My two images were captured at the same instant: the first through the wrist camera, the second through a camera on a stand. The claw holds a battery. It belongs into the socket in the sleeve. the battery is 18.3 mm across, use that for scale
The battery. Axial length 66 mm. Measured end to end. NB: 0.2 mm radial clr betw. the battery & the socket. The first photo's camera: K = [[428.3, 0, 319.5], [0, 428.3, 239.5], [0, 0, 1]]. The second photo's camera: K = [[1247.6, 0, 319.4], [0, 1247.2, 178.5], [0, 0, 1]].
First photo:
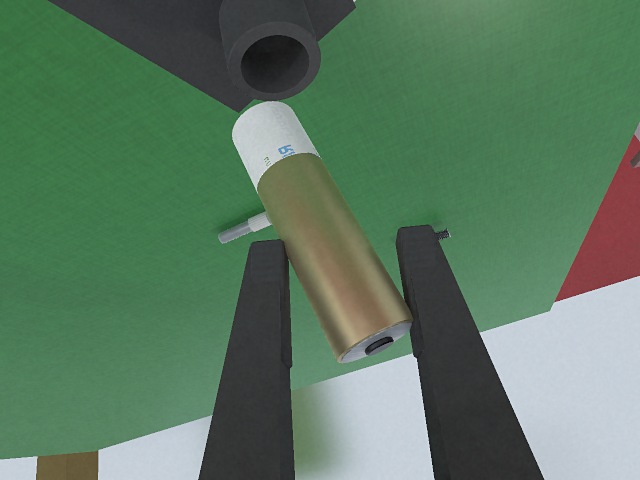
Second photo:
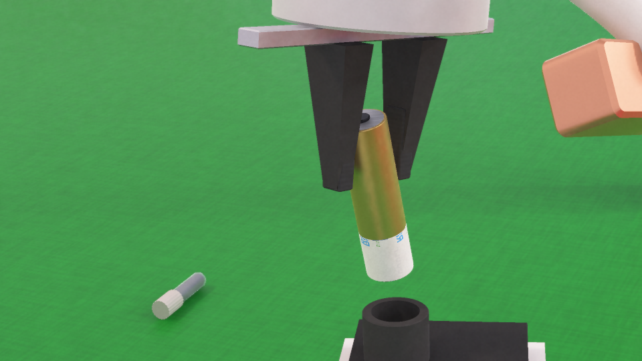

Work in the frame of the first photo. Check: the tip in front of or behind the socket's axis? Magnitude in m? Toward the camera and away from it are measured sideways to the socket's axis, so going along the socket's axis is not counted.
0.0080 m behind
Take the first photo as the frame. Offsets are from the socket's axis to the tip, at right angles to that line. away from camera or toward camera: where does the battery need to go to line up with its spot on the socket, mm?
toward camera, 8.0 mm
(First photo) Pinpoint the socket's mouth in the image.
[275, 66]
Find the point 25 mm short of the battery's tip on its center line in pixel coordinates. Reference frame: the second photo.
[379, 213]
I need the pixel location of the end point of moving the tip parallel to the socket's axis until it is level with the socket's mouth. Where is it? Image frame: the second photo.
[391, 299]
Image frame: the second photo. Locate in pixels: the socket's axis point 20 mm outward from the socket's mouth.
[393, 262]
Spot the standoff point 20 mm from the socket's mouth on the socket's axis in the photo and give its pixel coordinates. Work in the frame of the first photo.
[289, 121]
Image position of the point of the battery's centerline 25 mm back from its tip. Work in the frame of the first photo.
[300, 197]
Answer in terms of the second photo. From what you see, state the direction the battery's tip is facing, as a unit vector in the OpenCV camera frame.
[0.19, 0.86, 0.47]
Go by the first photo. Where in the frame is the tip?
[264, 127]
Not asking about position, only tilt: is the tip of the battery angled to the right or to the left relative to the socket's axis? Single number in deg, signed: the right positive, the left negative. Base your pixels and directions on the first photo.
-12
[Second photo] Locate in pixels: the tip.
[390, 268]
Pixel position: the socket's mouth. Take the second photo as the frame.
[395, 311]
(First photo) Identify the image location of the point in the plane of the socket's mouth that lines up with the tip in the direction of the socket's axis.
[256, 94]
